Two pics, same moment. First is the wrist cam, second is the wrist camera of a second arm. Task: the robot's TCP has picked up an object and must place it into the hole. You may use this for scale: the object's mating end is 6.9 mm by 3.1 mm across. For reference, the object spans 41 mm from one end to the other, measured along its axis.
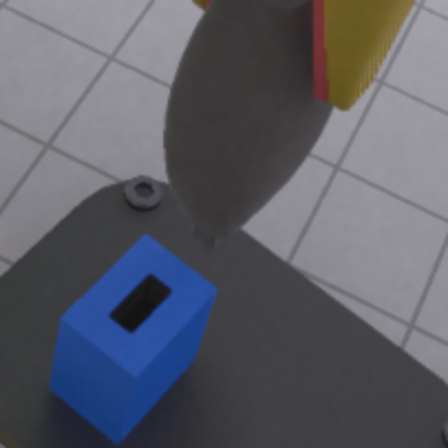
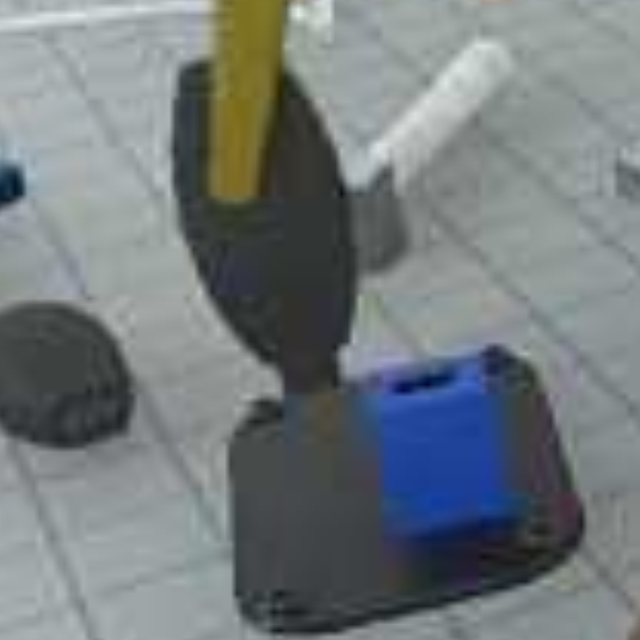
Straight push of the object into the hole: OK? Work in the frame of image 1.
No. Swing the object's rear end 2.2° closer to the camera, pivoting on its tip. Twist it 2.9° counterclockwise, as seen from its rear end. Move the object 6 mm left and 11 mm closer to the camera. Then guide it straight in.
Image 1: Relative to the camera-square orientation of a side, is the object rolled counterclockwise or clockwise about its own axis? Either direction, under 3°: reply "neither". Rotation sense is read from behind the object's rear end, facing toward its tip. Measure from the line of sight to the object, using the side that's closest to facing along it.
clockwise
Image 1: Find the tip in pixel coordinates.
[219, 226]
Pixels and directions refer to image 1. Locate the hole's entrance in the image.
[140, 303]
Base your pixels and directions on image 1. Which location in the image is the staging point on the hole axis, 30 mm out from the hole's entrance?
[181, 142]
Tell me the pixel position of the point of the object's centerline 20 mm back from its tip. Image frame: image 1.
[250, 114]
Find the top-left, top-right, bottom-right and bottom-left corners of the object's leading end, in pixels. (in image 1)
[189, 236], [228, 200], [249, 217], [210, 253]
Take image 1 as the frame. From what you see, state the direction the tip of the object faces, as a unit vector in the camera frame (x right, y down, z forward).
[-0.20, 0.68, 0.71]
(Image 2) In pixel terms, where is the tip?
[315, 386]
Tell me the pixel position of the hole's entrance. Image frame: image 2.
[424, 383]
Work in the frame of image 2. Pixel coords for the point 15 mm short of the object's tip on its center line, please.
[284, 273]
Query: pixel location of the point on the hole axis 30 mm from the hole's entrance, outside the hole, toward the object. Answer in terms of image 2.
[372, 149]
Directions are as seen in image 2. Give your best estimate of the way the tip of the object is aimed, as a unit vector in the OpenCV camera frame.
[0.13, 0.89, 0.43]
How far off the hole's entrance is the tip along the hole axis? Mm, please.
2 mm
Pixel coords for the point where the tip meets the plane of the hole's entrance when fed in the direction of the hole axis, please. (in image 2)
[319, 403]
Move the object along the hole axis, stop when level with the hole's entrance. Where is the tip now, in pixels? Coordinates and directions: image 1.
[216, 237]
